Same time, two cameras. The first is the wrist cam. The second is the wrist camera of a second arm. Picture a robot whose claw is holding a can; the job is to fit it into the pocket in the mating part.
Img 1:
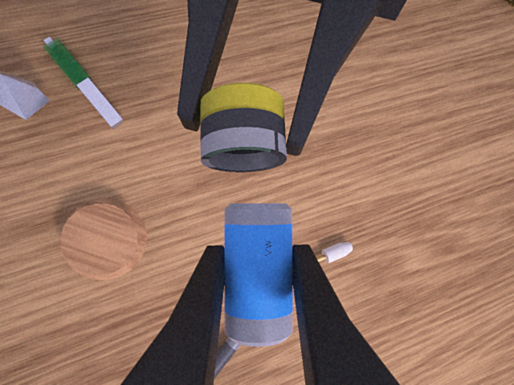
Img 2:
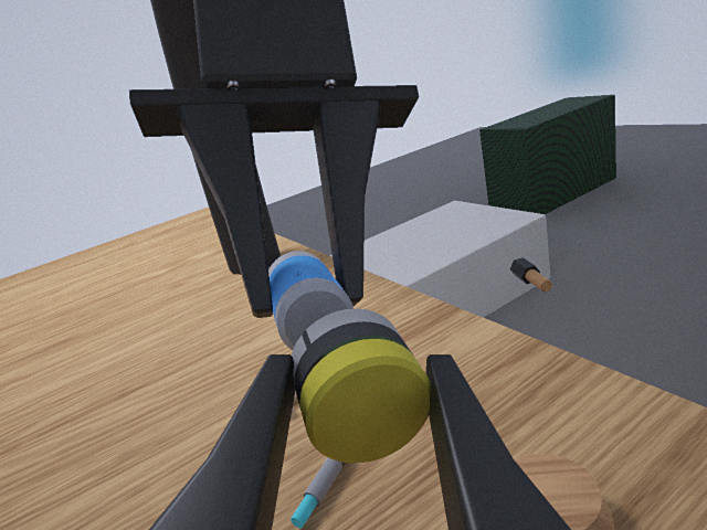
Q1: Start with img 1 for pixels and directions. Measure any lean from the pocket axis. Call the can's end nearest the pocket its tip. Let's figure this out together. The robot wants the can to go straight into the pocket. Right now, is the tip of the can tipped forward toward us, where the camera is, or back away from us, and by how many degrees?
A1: Forward toward us, 10 degrees.
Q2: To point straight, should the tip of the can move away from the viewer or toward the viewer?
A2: away
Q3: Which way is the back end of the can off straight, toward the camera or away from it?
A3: Away from the camera, by 10°.
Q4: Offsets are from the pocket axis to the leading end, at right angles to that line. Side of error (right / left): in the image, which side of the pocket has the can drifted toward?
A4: Right
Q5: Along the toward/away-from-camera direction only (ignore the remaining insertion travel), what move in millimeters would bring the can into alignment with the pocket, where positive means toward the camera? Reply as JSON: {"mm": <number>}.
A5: {"mm": -2.8}
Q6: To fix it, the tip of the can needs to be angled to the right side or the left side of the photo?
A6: It needs to be angled to the left side.
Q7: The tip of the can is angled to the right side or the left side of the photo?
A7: It is angled to the right side.
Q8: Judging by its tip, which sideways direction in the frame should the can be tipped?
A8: Left
